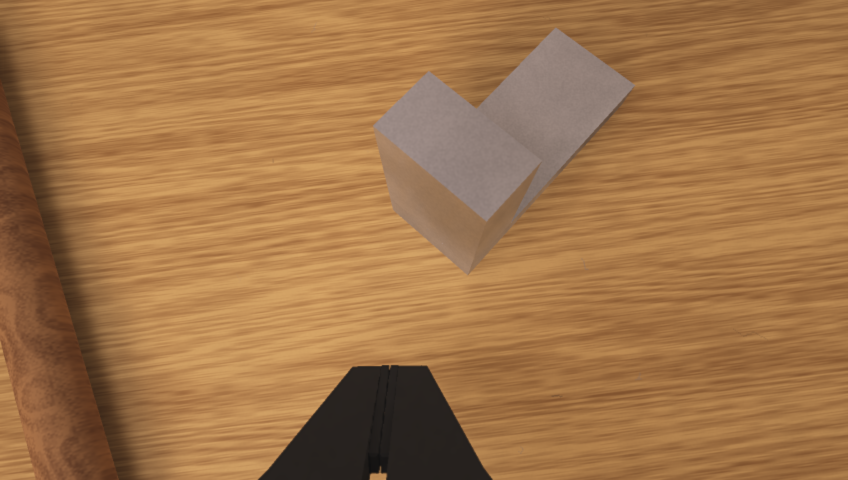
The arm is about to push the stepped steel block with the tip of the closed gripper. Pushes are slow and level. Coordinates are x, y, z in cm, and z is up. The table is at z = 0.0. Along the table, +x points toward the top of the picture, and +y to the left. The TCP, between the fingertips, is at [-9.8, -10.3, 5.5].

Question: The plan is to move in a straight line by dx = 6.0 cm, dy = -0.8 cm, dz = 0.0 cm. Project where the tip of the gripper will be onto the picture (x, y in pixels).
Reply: [425, 138]

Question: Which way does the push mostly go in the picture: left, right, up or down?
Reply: up

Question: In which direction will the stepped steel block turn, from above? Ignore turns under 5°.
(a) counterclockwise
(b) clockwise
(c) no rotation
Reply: b

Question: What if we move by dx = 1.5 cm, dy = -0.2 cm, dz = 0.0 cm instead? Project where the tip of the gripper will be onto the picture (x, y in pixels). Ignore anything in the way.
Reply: [400, 308]

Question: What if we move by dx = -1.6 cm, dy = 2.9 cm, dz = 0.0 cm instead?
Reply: [264, 447]

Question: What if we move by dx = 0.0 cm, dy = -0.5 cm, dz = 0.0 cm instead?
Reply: [413, 372]
